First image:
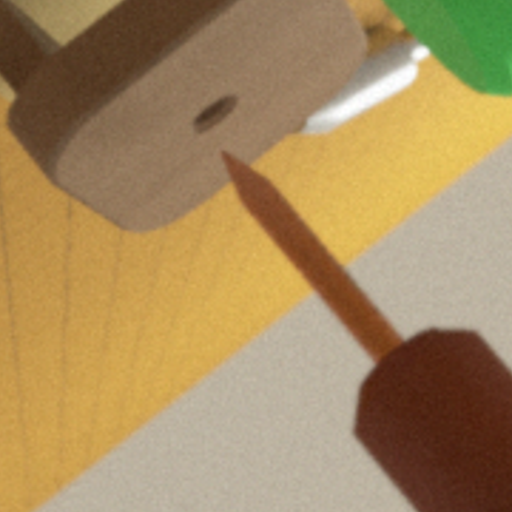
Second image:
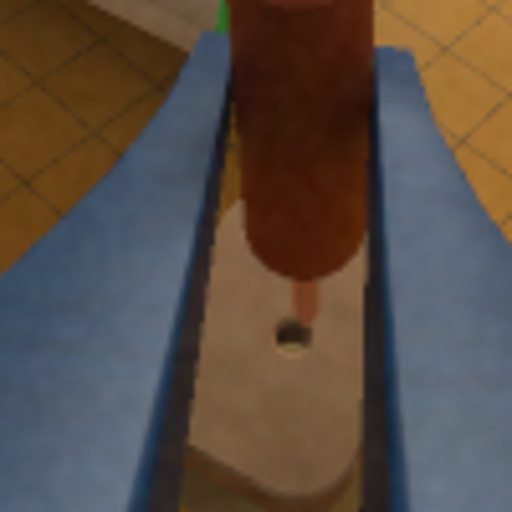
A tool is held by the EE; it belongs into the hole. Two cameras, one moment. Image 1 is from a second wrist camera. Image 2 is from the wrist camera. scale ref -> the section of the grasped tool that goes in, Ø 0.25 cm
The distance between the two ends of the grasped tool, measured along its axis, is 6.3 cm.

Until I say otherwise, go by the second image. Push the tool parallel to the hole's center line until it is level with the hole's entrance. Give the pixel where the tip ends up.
[306, 335]
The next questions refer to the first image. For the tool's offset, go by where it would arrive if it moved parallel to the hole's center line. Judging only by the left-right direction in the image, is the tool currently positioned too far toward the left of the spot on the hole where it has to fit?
Yes
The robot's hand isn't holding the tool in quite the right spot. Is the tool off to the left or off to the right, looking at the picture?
It's off to the left.
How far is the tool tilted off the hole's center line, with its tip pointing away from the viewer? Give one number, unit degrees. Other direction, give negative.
3
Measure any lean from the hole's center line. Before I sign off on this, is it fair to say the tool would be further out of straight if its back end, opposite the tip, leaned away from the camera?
No
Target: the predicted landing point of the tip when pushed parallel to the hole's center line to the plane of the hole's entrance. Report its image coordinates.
[202, 128]
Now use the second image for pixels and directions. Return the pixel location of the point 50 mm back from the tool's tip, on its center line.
[301, 32]
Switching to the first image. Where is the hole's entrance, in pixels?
[214, 114]
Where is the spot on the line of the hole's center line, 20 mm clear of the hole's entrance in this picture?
[398, 337]
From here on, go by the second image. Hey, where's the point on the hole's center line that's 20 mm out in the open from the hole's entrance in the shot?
[296, 230]
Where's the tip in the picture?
[306, 325]
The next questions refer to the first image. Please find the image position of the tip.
[222, 152]
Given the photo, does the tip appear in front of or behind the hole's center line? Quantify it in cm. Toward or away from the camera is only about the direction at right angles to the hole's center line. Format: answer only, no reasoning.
Behind, 0.07 cm
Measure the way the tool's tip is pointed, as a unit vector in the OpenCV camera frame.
[-0.65, -0.72, 0.23]
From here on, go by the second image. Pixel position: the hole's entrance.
[292, 336]
